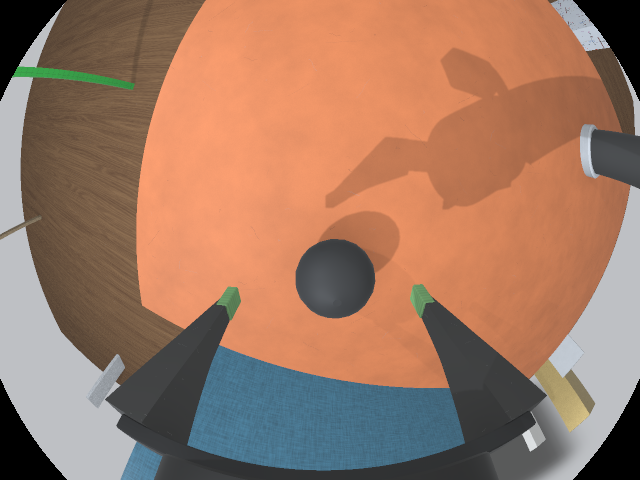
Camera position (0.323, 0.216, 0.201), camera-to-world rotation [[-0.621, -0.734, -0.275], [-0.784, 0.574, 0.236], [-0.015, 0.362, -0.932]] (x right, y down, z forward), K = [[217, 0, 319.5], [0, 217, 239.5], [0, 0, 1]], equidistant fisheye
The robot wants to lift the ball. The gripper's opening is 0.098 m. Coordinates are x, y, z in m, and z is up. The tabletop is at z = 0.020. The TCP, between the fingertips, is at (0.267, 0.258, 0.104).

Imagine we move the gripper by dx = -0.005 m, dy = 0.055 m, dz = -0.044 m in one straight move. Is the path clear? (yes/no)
no

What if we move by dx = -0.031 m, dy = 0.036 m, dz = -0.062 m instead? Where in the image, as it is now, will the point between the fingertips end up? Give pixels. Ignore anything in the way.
(314, 297)

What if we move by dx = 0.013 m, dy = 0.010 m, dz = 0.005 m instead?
(294, 294)
